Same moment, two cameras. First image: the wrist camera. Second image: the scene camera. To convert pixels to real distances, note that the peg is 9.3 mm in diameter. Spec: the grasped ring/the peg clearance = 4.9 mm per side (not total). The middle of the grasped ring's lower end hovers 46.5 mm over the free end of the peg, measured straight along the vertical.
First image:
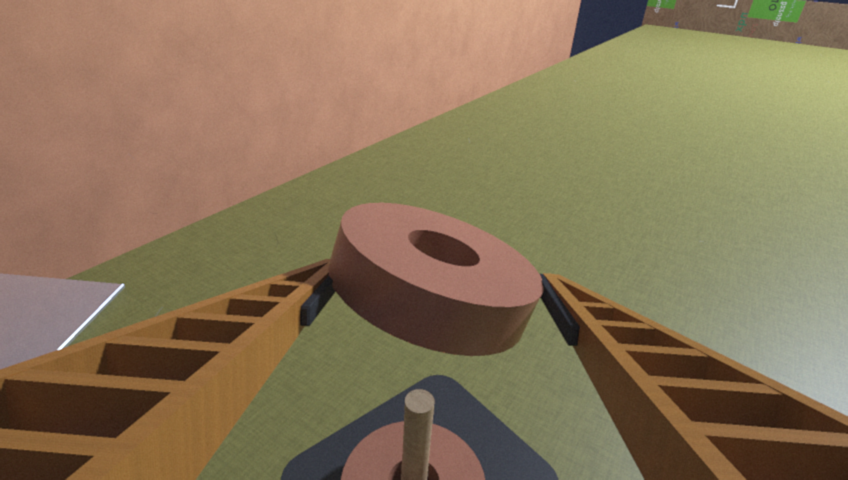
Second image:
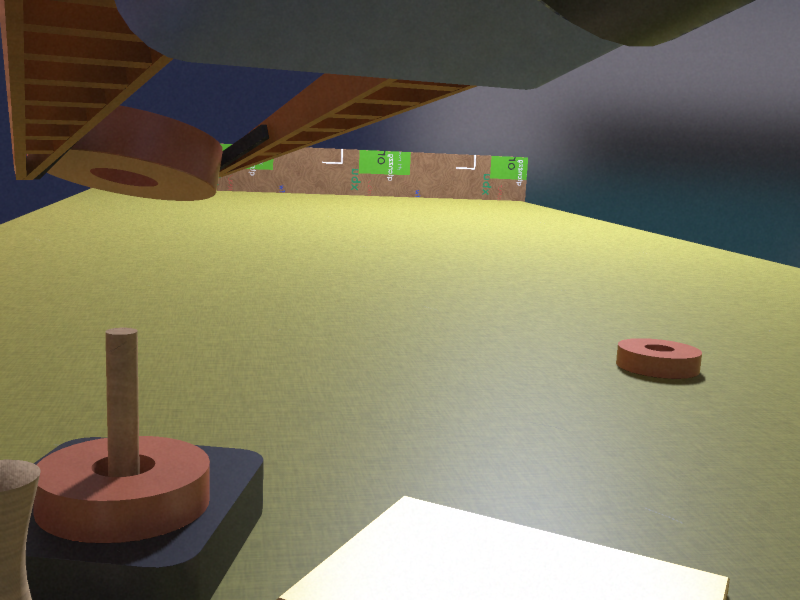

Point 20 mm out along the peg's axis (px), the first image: [423, 354]
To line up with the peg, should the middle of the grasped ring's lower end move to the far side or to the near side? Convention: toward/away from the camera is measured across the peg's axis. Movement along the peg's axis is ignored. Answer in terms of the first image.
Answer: Far side
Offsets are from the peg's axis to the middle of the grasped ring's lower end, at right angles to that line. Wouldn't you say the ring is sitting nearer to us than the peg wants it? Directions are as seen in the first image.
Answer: Yes
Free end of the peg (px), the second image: [121, 331]
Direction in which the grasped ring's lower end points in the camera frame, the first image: [-0.31, 0.88, 0.35]
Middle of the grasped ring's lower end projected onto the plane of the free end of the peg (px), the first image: [418, 411]
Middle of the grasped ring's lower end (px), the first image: [427, 291]
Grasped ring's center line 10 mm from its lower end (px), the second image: [129, 144]
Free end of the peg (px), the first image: [419, 400]
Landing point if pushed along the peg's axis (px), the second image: [126, 333]
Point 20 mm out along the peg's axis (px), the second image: [120, 266]
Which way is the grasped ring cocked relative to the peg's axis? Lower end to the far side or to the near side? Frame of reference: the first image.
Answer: Near side
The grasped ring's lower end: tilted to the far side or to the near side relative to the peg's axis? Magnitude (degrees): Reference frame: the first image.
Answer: Near side, 10°
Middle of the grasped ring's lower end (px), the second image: [124, 177]
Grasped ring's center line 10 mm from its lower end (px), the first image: [440, 258]
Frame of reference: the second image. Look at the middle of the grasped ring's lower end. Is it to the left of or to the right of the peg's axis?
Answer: Right
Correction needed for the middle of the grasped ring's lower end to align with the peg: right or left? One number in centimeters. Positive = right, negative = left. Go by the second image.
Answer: -0.15
